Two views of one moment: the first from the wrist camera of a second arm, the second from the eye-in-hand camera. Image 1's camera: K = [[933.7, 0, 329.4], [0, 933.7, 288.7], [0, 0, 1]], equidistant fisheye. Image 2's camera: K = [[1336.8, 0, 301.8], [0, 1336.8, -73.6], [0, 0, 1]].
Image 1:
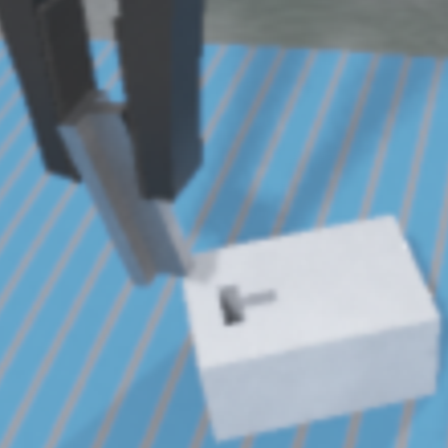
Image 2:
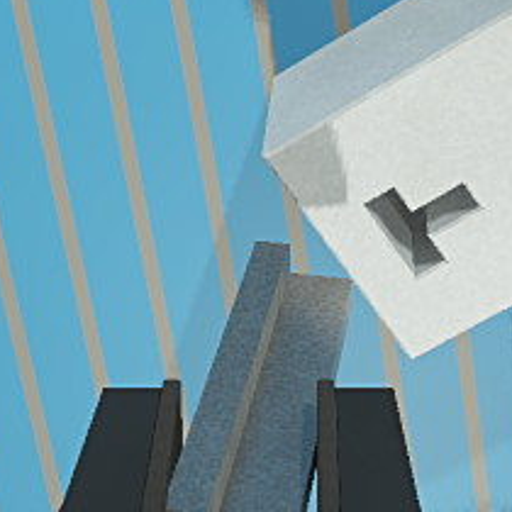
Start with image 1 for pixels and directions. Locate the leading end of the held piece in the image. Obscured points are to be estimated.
[168, 269]

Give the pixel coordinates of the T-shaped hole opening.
[247, 299]

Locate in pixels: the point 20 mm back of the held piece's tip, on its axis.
[137, 197]

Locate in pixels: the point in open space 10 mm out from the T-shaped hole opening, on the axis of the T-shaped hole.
[242, 265]

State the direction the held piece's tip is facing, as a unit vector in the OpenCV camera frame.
[0.20, 0.68, 0.71]

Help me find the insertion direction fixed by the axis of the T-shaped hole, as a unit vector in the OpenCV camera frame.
[0.05, 0.71, 0.70]

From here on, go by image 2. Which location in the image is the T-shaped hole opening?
[430, 219]

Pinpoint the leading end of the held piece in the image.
[304, 286]

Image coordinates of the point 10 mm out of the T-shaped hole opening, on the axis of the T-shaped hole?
[434, 262]

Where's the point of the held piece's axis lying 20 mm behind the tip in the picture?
[272, 401]

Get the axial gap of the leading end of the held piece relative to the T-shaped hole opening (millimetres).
8.7

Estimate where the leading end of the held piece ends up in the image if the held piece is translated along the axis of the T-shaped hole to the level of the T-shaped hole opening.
[307, 248]

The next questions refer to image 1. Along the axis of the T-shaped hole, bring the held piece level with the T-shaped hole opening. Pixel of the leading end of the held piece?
[175, 298]

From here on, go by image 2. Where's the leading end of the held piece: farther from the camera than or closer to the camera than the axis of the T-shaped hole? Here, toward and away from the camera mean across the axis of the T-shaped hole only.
farther

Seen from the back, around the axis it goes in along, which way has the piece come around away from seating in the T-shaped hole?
Clockwise

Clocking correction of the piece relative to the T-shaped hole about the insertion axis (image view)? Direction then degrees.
CCW 33.6 deg

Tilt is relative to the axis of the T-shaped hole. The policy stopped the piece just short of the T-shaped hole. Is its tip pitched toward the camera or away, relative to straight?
Its tip is pitched toward the camera.

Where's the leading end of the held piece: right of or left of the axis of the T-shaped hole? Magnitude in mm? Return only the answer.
15.3 mm left

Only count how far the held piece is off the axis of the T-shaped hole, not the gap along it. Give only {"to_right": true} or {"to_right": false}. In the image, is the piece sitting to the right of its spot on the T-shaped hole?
{"to_right": false}

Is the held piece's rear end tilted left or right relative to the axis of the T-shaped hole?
left

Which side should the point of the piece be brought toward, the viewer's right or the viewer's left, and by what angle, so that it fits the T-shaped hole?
The viewer's left, 7.5°

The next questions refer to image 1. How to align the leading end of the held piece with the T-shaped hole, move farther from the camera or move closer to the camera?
closer

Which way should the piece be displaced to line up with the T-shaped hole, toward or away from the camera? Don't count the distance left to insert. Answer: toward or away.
toward
